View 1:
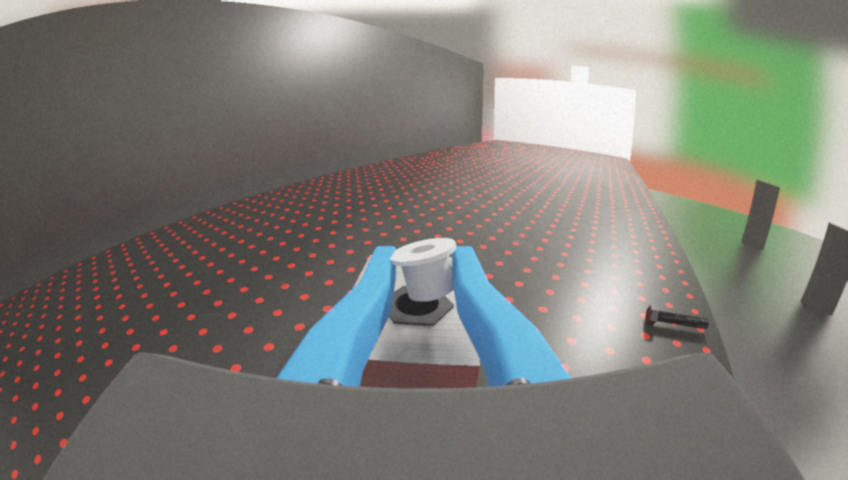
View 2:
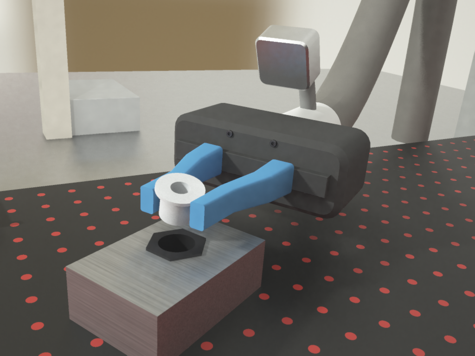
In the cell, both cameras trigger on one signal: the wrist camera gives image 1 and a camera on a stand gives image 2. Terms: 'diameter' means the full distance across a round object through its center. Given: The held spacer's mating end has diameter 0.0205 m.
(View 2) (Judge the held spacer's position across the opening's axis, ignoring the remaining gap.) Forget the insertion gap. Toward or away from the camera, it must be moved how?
Toward the camera
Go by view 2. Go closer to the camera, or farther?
Closer.
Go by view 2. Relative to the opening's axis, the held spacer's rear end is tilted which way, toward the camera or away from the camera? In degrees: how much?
Toward, 15°
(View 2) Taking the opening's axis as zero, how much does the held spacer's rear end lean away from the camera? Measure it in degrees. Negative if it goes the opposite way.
-15
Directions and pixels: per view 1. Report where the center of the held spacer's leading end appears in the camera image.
[431, 290]
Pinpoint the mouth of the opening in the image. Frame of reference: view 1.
[417, 302]
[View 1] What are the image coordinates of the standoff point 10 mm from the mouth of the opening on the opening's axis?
[416, 285]
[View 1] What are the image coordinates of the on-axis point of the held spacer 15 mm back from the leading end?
[424, 257]
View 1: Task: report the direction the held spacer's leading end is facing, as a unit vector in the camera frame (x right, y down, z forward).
[0.22, 0.95, 0.24]
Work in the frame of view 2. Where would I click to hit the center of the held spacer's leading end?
[176, 213]
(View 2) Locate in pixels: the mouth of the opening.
[176, 242]
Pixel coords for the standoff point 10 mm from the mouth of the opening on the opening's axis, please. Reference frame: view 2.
[177, 226]
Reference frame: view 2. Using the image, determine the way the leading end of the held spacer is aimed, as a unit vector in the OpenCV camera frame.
[-0.18, 0.80, 0.57]
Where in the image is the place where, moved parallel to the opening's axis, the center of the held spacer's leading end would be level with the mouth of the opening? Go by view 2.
[176, 233]
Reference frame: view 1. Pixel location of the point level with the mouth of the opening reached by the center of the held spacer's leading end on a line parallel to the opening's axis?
[431, 313]
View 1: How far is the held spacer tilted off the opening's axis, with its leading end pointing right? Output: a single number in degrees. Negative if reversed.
13
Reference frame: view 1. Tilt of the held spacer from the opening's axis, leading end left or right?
Right
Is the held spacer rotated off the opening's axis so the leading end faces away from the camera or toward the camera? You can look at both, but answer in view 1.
Toward
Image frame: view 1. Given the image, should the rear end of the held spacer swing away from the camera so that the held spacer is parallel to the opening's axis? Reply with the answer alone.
No
